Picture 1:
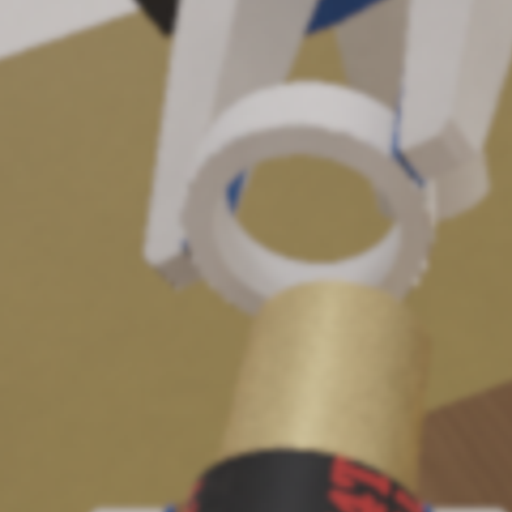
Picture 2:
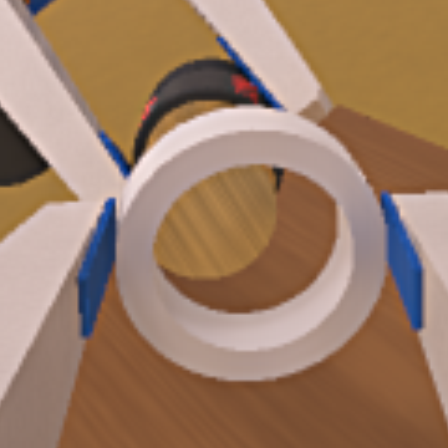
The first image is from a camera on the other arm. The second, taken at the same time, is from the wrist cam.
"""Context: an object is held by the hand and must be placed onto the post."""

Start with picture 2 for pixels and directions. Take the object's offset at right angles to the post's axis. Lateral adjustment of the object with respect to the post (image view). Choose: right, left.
Left
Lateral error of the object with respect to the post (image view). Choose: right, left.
Right
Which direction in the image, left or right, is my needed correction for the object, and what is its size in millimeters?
Left, 5.9 mm
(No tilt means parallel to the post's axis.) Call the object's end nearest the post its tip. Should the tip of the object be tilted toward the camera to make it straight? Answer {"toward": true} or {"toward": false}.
{"toward": false}
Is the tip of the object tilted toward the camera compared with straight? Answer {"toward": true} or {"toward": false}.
{"toward": true}
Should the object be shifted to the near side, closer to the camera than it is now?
No
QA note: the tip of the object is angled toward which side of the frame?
Left
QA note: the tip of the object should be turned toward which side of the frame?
Right
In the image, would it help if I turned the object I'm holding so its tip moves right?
Yes
